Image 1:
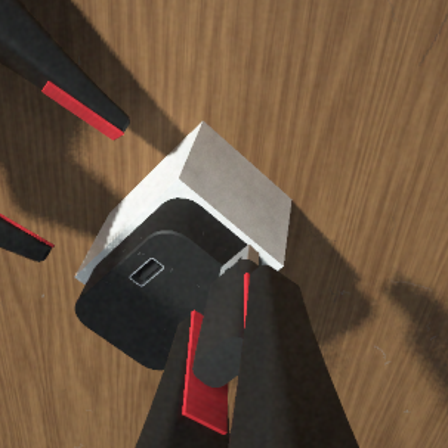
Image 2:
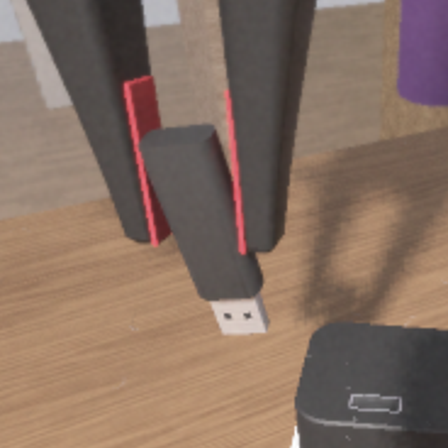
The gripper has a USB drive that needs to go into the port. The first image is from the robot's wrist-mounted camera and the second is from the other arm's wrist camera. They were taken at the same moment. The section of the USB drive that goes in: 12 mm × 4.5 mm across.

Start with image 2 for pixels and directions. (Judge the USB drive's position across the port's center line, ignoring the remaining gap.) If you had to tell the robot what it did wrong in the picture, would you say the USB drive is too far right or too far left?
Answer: I'd say it's too far left.

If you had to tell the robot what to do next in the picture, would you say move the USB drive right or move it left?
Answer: I'd say move it right.

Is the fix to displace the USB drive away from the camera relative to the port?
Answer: No

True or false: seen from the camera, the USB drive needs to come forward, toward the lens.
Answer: True

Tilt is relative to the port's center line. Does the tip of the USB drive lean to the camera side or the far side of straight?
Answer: It leans to the far side, by 2°.

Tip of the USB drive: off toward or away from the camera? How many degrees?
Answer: Away, 2°

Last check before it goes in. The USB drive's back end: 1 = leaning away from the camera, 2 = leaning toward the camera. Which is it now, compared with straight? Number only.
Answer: 2

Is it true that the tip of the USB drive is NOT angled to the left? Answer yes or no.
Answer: yes
